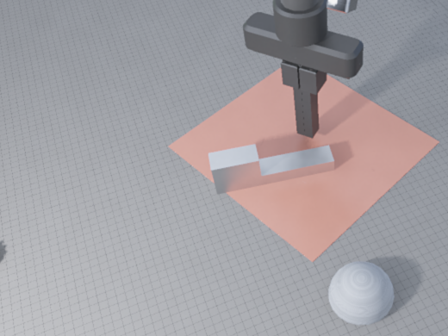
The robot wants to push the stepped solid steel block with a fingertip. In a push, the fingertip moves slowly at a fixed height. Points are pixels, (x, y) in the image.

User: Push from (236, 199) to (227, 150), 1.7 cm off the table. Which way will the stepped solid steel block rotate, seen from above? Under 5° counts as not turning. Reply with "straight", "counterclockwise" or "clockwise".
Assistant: clockwise
